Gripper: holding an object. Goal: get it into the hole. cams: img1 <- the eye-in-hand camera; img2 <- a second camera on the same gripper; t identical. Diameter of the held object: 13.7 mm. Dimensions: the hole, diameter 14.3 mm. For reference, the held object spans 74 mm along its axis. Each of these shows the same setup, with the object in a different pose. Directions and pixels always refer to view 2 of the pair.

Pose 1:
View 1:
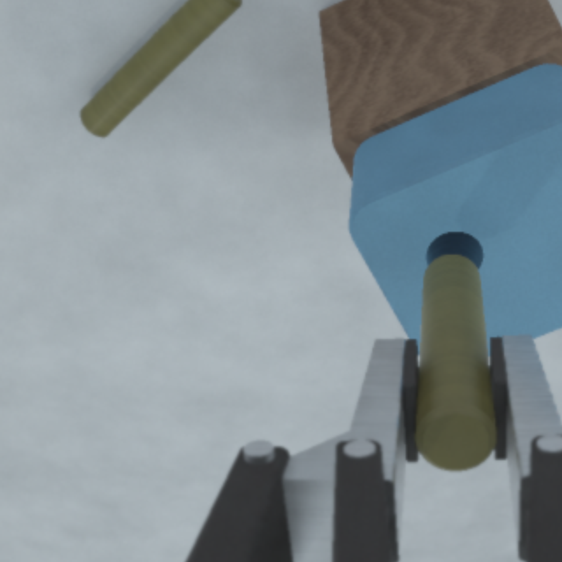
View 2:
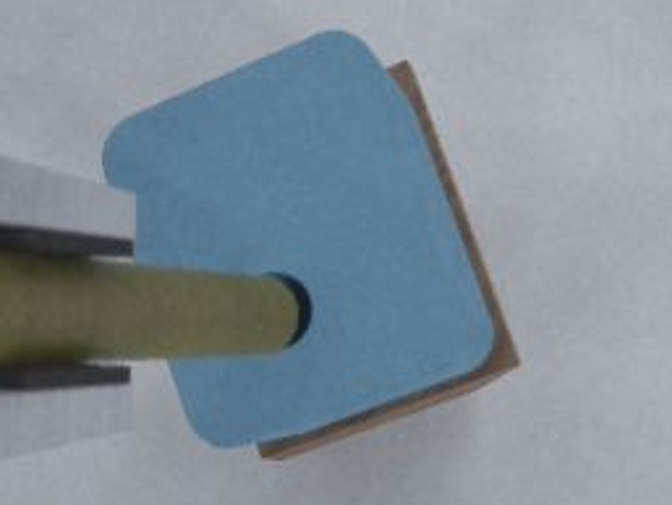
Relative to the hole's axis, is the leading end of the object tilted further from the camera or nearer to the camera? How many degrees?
10 degrees nearer
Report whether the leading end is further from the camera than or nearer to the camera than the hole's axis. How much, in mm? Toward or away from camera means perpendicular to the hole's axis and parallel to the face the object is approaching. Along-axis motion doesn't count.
1.5 mm nearer
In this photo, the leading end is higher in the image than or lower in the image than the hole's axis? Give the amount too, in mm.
1.0 mm lower
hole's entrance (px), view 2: (274, 310)
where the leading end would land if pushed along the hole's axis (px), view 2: (281, 317)

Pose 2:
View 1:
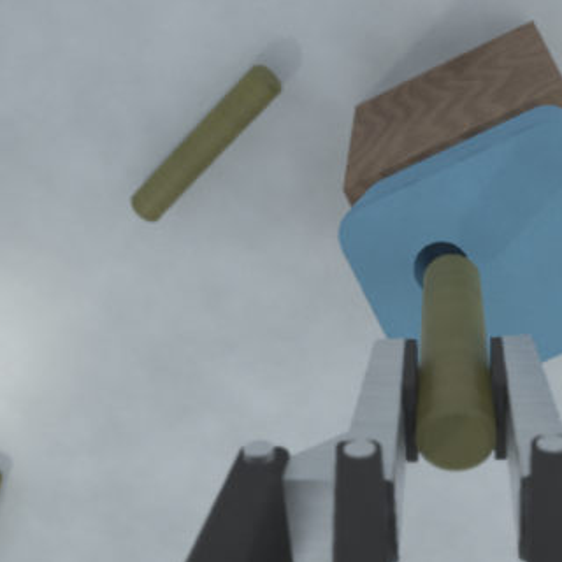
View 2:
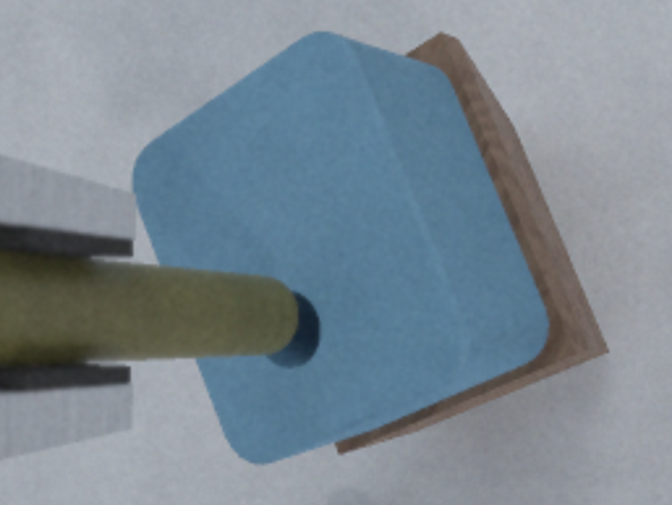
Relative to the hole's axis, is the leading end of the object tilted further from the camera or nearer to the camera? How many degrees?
7 degrees further
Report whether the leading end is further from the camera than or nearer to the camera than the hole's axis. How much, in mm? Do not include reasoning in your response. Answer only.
0.9 mm nearer
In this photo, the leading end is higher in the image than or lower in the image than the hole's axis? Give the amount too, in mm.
2.9 mm higher
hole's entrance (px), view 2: (287, 329)
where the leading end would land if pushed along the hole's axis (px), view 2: (289, 312)

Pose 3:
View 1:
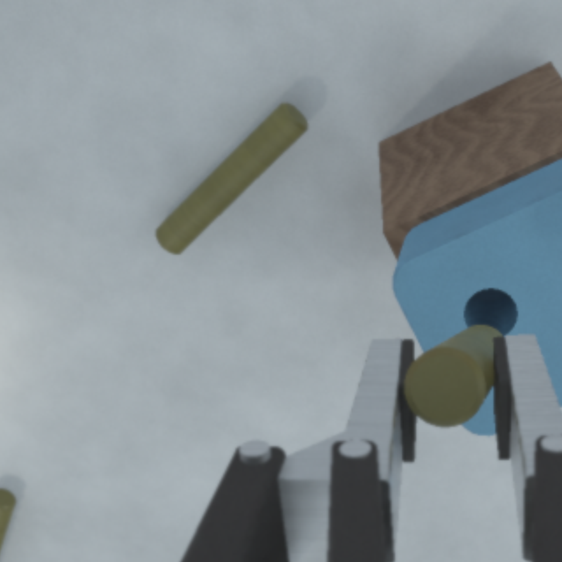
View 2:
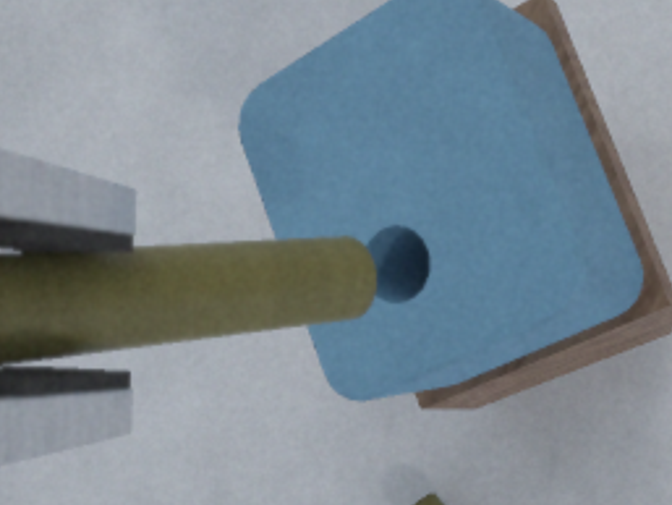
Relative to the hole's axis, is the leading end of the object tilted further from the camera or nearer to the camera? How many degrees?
16 degrees nearer
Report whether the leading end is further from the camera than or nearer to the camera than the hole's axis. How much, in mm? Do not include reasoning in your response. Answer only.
3.3 mm nearer
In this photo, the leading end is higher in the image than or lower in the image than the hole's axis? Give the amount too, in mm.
2.6 mm lower
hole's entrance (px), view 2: (395, 264)
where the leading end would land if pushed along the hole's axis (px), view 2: (411, 279)

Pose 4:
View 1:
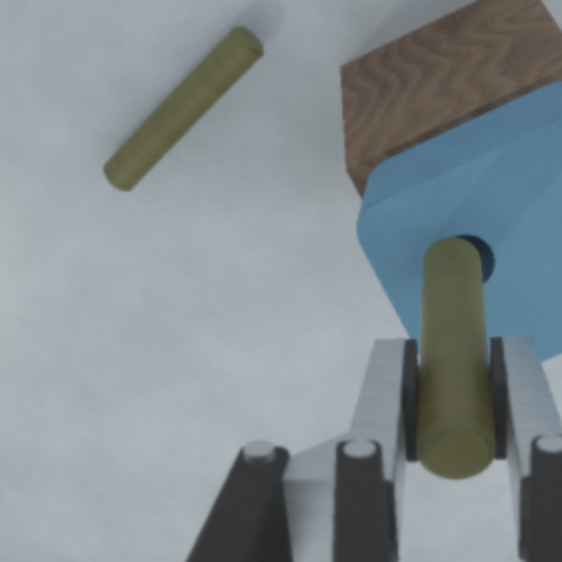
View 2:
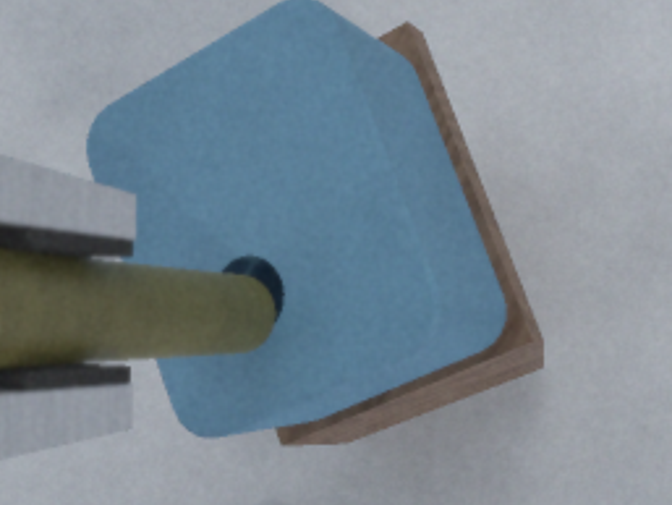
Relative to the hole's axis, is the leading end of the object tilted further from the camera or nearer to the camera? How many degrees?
6 degrees further
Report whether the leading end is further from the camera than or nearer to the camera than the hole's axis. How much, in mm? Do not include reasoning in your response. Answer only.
0.7 mm further
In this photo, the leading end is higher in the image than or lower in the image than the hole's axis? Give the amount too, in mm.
3.3 mm lower
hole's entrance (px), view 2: (248, 296)
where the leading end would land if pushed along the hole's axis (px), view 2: (244, 314)

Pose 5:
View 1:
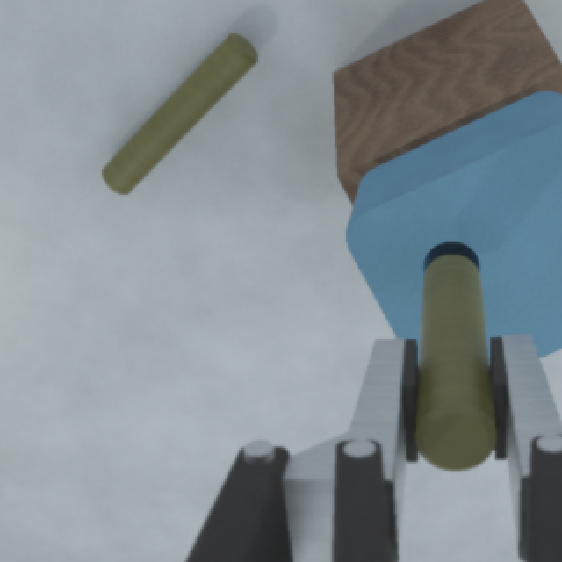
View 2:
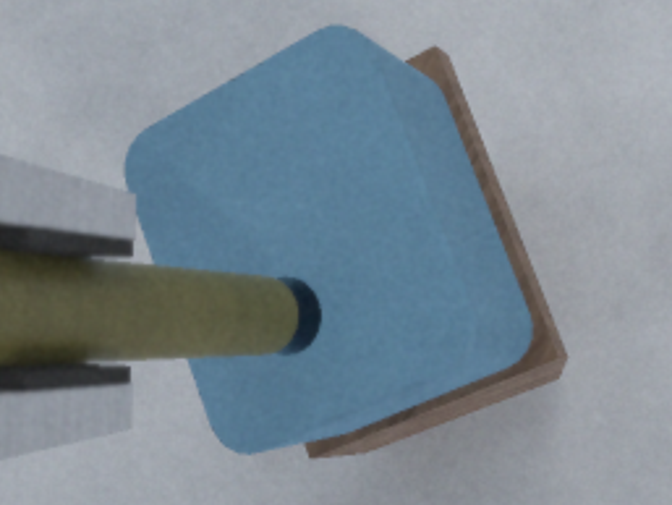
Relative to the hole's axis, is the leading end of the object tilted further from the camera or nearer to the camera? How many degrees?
0 degrees
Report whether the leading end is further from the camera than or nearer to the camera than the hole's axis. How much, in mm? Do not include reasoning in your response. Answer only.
0.0 mm
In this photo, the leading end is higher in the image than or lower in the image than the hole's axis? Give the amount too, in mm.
0.0 mm
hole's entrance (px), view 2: (286, 316)
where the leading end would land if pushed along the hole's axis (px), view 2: (286, 316)
